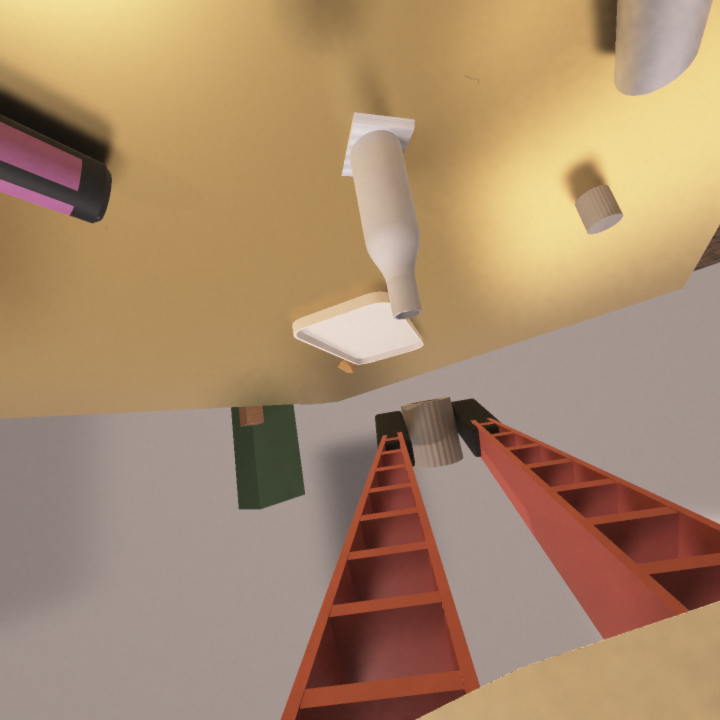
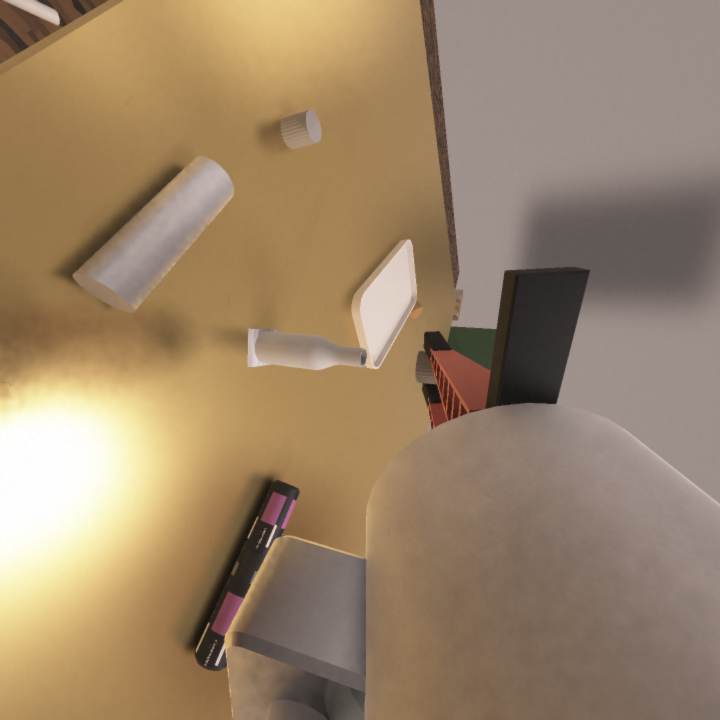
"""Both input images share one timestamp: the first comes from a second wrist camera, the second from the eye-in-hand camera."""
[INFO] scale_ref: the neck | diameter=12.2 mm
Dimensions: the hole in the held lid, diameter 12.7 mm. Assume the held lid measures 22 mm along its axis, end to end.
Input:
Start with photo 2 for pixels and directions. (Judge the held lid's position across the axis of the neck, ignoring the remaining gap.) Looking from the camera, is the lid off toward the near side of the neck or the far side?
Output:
Near side
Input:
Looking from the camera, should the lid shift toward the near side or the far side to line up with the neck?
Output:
Far side
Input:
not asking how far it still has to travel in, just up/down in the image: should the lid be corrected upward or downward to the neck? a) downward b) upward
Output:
b
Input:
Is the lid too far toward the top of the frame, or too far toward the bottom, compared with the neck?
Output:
Too far toward the bottom
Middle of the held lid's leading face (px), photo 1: (424, 401)
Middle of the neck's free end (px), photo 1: (407, 314)
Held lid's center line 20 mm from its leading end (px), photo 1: (436, 454)
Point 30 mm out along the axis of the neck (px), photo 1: (422, 387)
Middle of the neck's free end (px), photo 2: (363, 357)
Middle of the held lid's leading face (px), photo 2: (418, 366)
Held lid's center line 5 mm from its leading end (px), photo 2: (426, 367)
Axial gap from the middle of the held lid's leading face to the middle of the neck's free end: 35.7 mm
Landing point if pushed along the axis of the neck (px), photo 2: (362, 360)
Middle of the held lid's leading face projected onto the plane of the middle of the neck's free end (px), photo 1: (407, 312)
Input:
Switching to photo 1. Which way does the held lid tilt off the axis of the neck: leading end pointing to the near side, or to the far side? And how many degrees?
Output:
Near side, 2°
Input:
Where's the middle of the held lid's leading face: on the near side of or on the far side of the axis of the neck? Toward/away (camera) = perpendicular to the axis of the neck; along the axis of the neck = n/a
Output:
Near side
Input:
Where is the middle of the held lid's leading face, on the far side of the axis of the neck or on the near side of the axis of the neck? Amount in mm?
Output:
Near side, 3.2 mm
